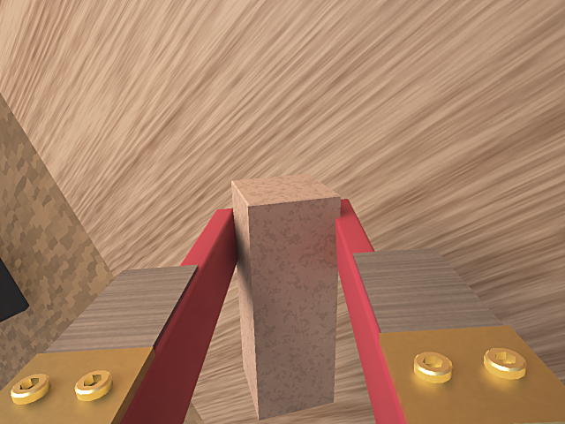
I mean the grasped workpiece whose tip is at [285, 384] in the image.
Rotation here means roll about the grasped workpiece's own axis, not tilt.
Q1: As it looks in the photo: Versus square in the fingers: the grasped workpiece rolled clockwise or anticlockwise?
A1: Anticlockwise
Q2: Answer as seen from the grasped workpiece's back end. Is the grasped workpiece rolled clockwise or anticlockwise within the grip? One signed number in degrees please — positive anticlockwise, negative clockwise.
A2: 18
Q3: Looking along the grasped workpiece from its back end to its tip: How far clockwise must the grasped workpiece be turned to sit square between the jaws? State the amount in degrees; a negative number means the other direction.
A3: 18
